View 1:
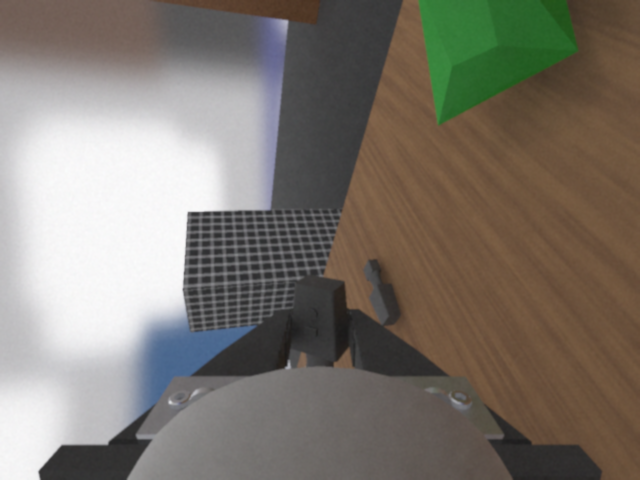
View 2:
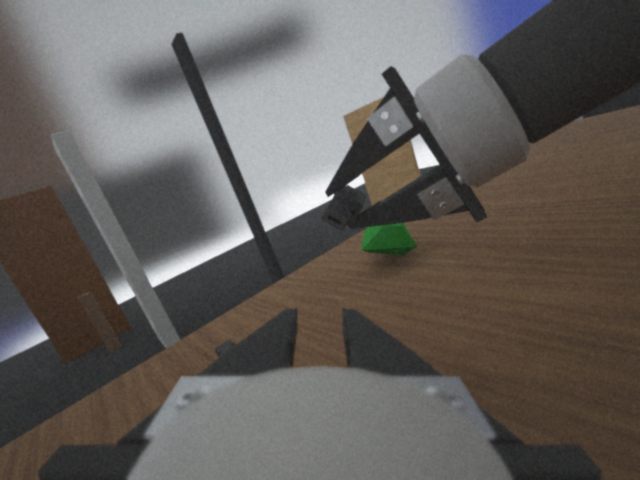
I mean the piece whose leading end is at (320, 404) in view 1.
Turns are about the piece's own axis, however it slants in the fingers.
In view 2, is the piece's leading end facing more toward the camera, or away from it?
Toward

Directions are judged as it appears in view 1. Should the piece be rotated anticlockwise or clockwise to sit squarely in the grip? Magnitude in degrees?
28° anticlockwise

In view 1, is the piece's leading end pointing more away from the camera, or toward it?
Away
